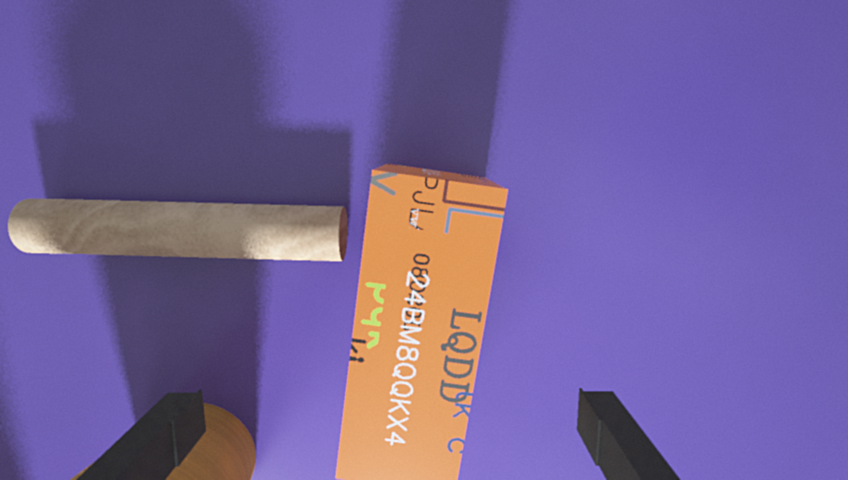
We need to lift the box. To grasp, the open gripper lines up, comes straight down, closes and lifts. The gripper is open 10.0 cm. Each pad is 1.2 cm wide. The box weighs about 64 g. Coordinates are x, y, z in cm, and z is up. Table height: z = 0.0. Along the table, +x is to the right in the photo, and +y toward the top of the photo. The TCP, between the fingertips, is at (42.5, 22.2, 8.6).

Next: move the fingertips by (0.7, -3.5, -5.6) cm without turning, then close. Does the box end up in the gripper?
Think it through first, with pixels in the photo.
Open fingertips: (292, 414) and (545, 413)
Their height above the table: 3.1 cm
Way in: clear.
The fingers overlap it by 2.7 cm from their tips.
Width at the pads: 4.2 cm
Once gripped, the pads press on it about 5° from head-on.
Weight: about 64 g
Center of mass: (417, 312), 4.2 cm horizontally from the middle of where it's gripped
The pads can hold that.
Answer: Yes.
